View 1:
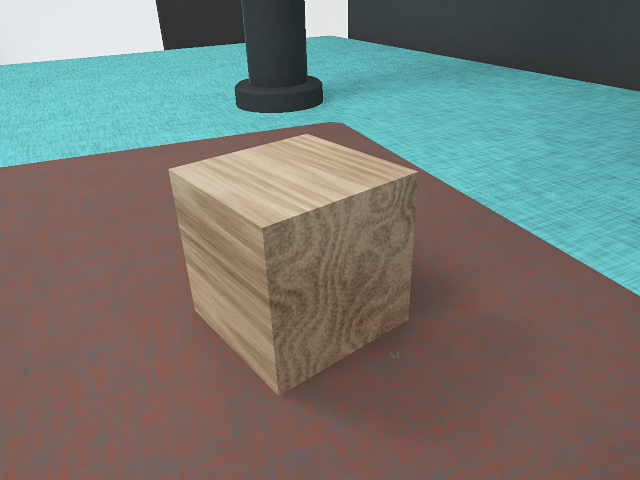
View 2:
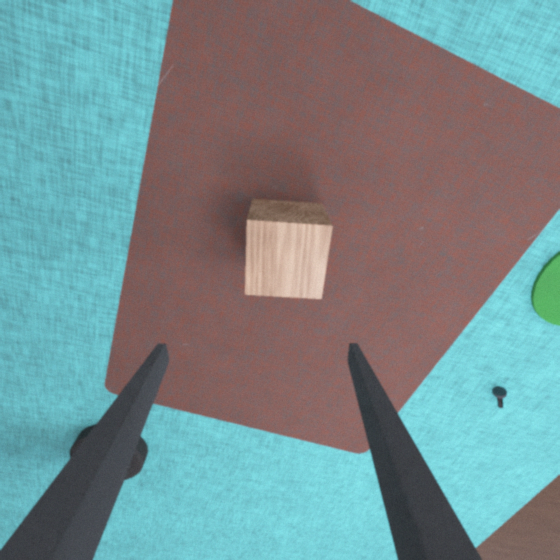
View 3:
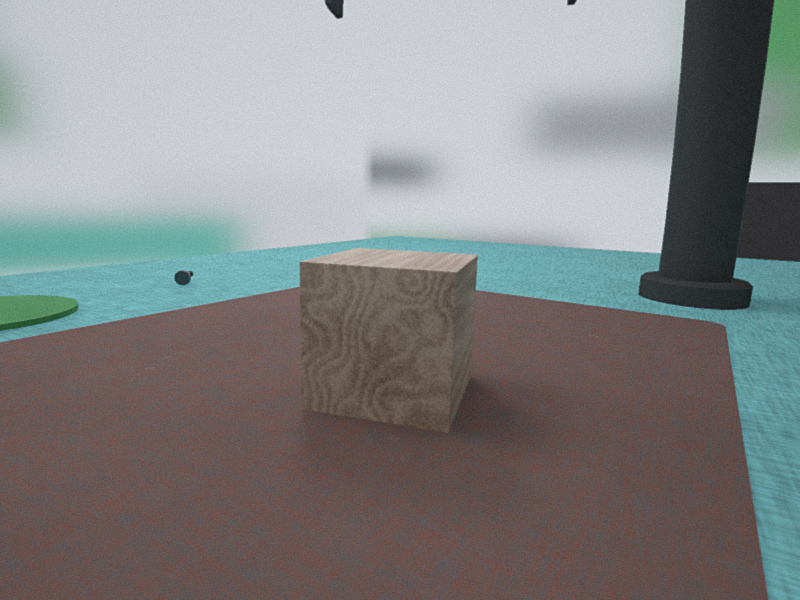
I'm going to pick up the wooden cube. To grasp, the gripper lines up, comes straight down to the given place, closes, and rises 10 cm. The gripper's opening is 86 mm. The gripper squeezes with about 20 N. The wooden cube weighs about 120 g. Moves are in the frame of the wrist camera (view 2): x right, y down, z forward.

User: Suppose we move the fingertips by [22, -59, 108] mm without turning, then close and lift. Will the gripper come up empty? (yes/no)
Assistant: no

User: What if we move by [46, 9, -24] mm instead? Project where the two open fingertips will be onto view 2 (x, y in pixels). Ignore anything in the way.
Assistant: [261, 387] and [474, 387]

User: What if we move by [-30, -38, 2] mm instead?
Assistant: [107, 272] and [285, 272]
